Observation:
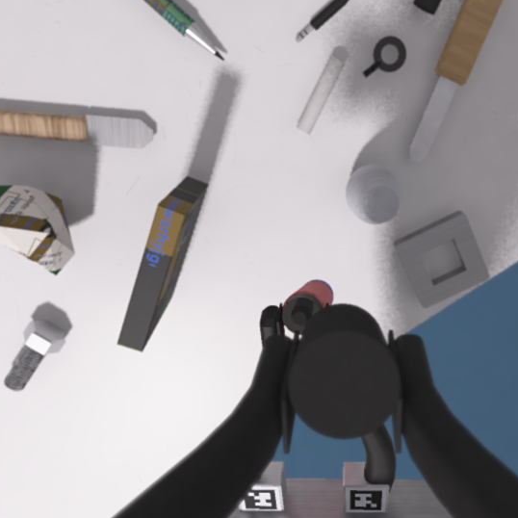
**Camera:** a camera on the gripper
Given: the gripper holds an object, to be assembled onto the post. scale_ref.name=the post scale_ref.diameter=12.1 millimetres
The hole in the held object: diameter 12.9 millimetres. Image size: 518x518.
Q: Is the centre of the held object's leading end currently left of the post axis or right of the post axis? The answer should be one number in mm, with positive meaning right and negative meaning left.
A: 13.0

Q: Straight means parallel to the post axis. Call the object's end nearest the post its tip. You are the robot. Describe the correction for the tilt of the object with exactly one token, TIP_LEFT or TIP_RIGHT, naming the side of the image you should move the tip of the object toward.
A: TIP_RIGHT

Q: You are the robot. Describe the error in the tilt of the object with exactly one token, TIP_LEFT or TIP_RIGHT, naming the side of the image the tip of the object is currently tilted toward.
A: TIP_LEFT

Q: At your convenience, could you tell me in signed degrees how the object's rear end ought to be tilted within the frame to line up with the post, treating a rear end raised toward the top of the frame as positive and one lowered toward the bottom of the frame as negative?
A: +2°

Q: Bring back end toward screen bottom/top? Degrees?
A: Toward screen top, 2°

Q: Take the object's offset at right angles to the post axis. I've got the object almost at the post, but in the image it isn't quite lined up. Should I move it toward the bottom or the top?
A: bottom

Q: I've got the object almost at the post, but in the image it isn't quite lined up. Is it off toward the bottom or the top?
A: top

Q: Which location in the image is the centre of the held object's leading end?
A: [342, 344]

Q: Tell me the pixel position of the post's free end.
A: [299, 318]

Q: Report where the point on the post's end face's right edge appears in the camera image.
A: [306, 318]

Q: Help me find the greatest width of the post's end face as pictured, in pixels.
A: 13 px

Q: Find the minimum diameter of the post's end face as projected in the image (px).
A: 13 px

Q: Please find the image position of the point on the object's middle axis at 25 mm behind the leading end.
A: [344, 378]

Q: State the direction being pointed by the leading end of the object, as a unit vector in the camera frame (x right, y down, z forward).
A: [-0.02, -0.18, 0.98]

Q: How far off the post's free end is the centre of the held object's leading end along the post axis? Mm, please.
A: Hard to tell when looking along the axis: about 44 to 62 mm. A side view would settle it.

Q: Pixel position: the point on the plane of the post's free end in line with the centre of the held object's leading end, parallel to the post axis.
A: [346, 314]

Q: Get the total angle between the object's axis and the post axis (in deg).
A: 3°
